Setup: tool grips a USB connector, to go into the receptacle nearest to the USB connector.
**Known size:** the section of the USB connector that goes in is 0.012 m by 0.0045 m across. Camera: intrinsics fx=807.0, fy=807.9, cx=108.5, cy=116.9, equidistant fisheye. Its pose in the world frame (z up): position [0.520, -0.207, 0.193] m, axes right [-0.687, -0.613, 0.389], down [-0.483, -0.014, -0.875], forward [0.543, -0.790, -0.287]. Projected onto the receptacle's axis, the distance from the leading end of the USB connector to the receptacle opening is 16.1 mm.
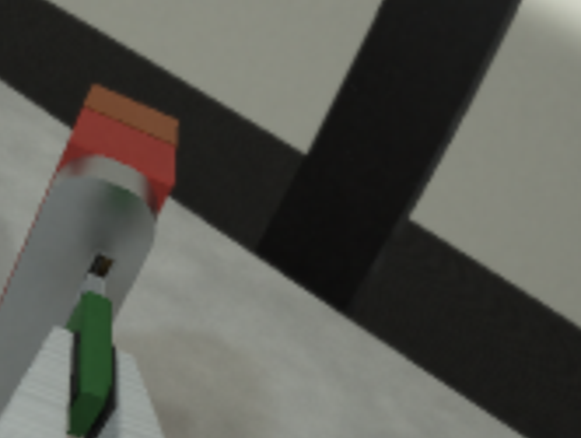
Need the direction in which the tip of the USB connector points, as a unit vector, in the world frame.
[0.67, -0.74, 0.00]

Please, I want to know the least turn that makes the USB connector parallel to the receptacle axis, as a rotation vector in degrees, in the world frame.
[0, 0, -6]

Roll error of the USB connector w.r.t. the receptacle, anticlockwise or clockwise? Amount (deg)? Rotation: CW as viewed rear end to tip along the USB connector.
clockwise, 3°

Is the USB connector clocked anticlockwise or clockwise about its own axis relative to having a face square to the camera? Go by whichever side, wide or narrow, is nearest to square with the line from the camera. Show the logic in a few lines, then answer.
Across its tip, its midline runs from (78, 290) to (94, 297)
Square to the camera, that would run from (77, 293) to (95, 294)
So it's rolled about 23° clockwise
=> clockwise

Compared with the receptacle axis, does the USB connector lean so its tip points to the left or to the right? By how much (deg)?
left, 6°

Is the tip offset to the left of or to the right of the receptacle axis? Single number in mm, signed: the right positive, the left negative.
-1.5

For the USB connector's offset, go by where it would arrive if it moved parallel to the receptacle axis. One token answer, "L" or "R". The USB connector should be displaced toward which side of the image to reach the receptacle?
R

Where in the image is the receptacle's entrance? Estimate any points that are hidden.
(96, 275)

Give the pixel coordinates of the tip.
(86, 293)

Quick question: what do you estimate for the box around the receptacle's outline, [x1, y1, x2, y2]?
[79, 253, 114, 296]

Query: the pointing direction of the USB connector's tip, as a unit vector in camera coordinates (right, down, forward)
[-0.01, -0.31, 0.95]

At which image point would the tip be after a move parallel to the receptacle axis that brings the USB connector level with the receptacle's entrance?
(93, 265)

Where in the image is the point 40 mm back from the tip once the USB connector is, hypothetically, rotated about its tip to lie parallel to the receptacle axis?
(65, 383)
